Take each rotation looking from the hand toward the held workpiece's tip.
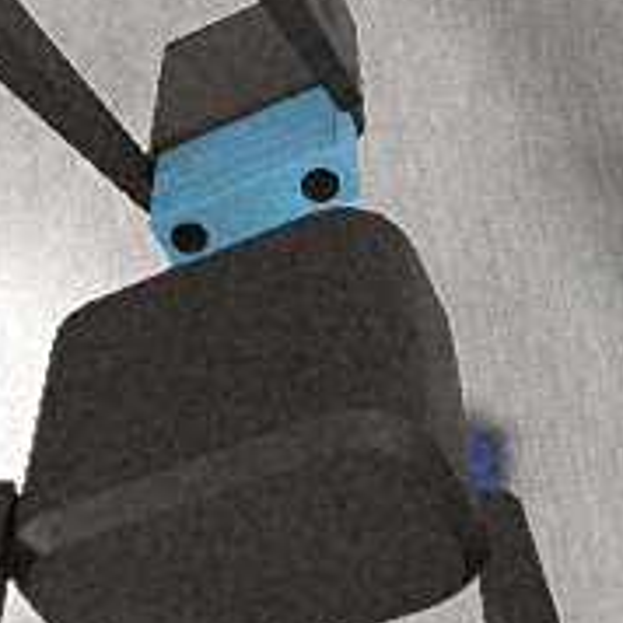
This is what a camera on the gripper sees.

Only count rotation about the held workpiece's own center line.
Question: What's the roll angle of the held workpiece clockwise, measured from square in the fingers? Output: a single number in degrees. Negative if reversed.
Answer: -27

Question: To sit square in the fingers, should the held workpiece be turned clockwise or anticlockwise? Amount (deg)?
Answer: Clockwise, 27 degrees
